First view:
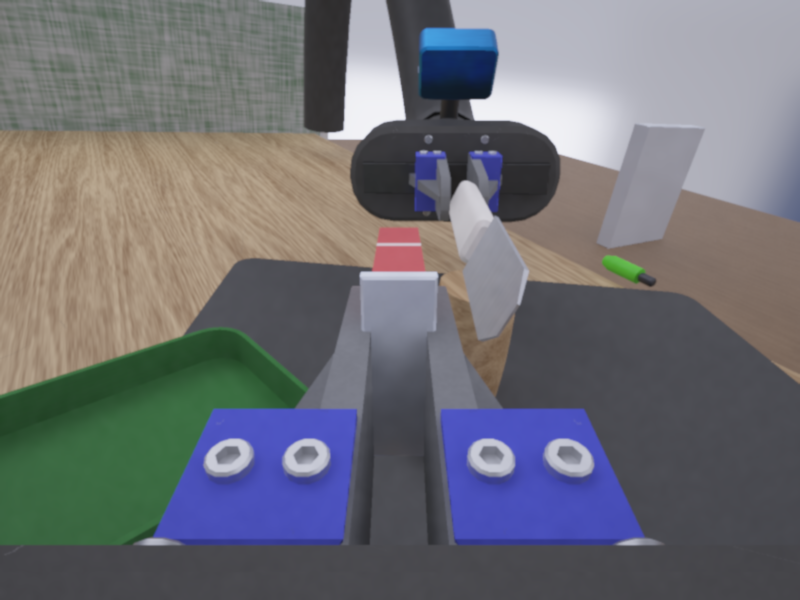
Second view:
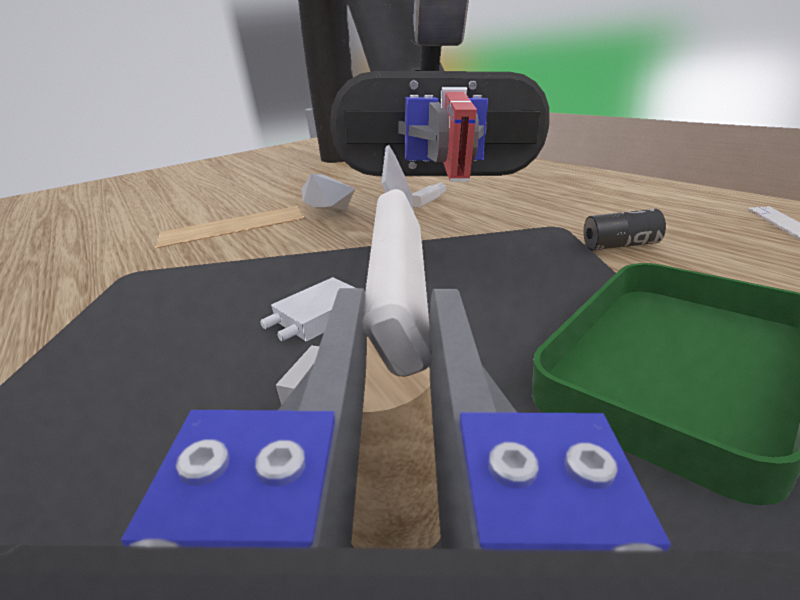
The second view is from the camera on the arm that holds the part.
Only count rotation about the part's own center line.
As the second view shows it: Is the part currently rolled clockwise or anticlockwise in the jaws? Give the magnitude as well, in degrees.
anticlockwise, 25.4°

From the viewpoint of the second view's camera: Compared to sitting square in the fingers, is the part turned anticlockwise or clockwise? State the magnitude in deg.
anticlockwise, 25.4°
